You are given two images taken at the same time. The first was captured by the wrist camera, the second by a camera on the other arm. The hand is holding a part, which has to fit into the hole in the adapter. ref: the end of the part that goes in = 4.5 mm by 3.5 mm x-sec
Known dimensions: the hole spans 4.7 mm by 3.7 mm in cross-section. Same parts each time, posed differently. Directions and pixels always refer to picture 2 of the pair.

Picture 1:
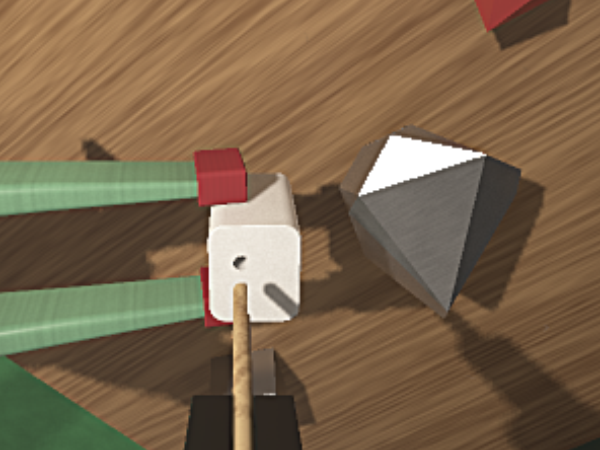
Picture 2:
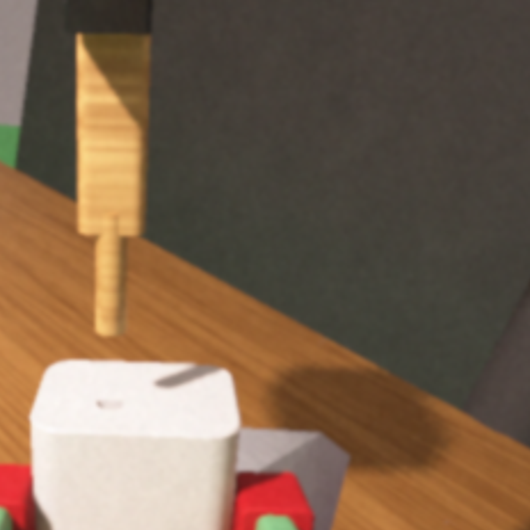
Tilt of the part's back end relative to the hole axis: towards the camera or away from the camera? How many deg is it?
0°

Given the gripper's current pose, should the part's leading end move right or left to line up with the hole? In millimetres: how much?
0.0 mm

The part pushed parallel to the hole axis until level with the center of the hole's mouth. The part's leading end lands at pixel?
(110, 403)

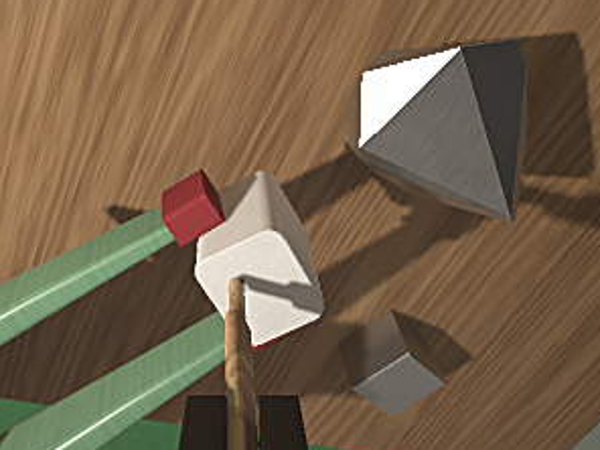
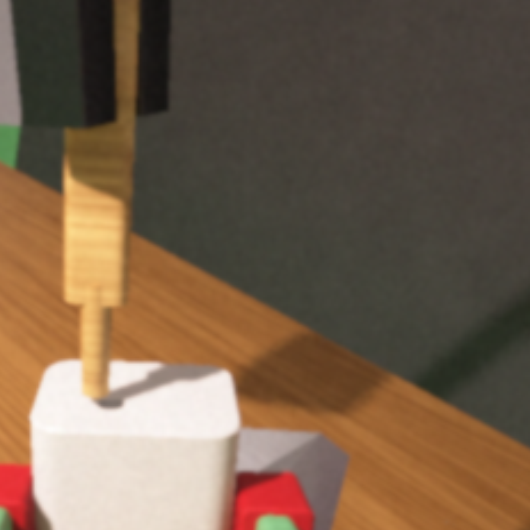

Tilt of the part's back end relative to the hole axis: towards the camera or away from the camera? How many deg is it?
0°

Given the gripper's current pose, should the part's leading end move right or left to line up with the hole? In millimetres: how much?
2.4 mm right

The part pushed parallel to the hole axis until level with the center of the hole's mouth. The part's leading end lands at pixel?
(95, 403)

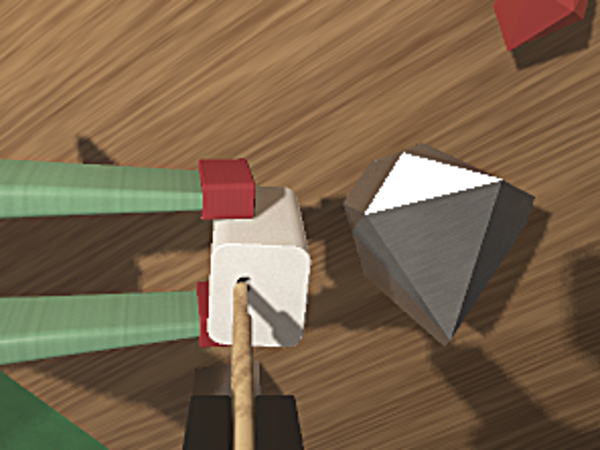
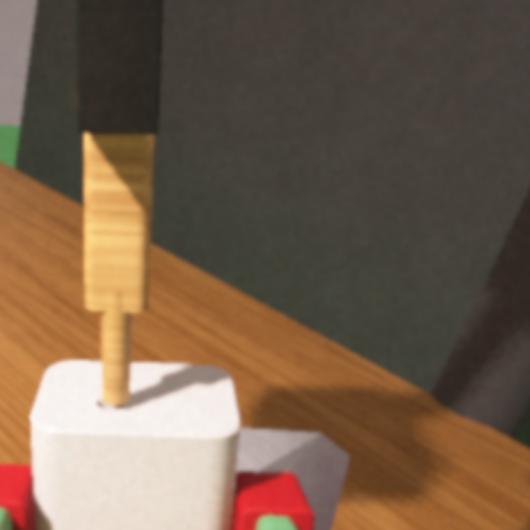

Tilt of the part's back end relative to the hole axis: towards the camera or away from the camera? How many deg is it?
0°

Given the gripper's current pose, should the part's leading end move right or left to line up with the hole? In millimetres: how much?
0.8 mm left

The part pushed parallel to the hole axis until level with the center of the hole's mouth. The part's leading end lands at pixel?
(115, 406)

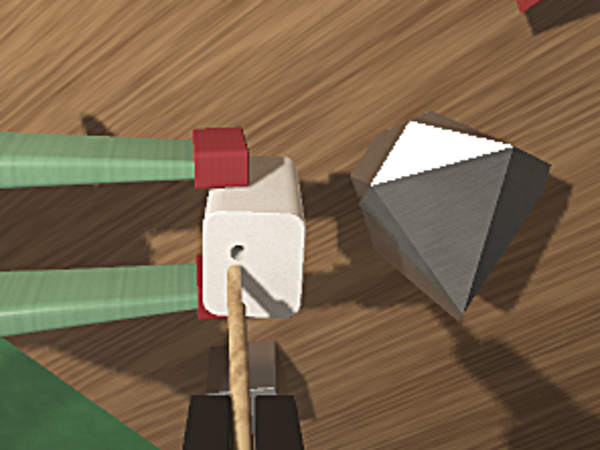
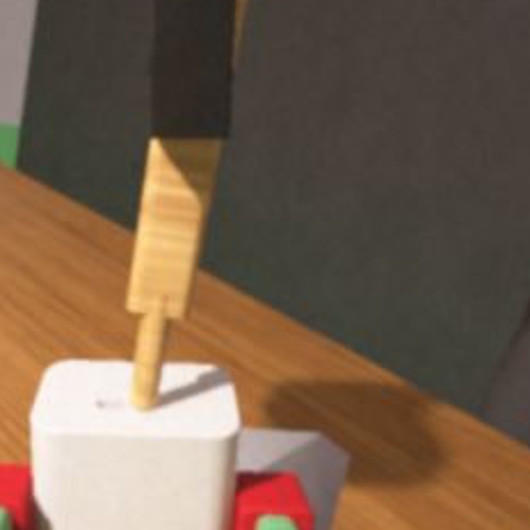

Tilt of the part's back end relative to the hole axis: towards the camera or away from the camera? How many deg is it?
4° away

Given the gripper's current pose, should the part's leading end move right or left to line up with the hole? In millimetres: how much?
4.9 mm left

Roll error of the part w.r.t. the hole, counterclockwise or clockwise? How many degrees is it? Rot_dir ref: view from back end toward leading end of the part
2° counterclockwise

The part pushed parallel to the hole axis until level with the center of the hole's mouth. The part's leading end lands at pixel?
(142, 406)

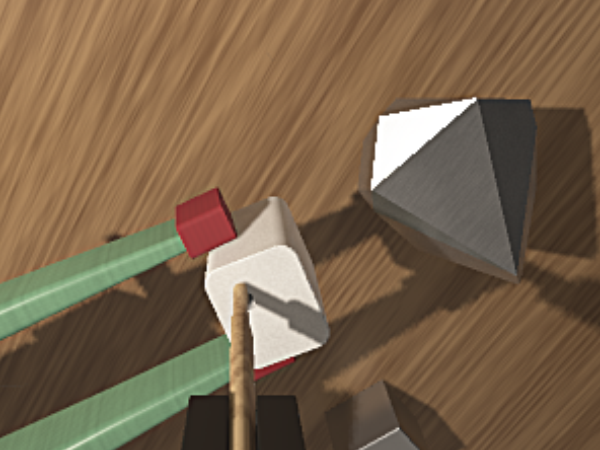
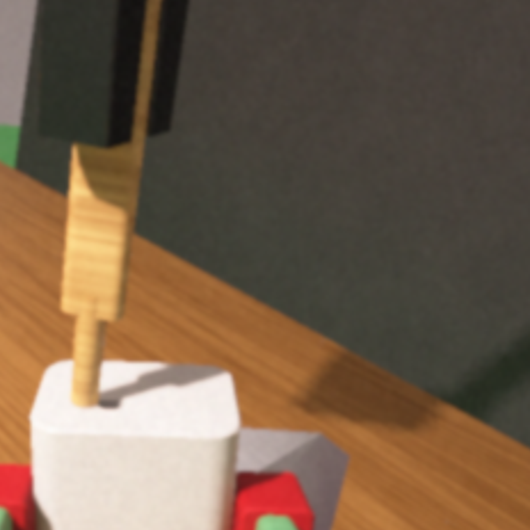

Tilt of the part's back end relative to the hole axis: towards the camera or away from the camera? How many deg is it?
2° towards

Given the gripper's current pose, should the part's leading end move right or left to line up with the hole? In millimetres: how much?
4.1 mm right

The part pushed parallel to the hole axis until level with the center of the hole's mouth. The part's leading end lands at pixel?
(83, 403)

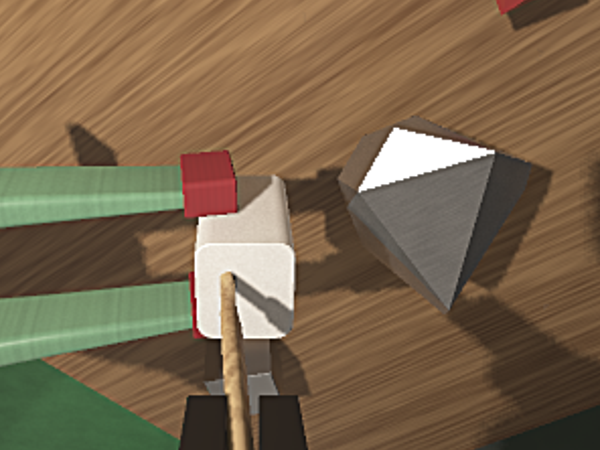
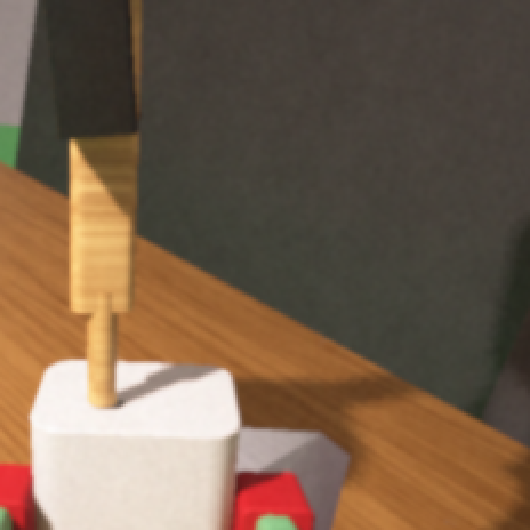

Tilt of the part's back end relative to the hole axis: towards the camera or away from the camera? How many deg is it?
4° away

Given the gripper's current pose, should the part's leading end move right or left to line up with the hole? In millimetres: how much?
1.3 mm right

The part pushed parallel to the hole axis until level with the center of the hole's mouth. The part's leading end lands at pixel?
(101, 405)
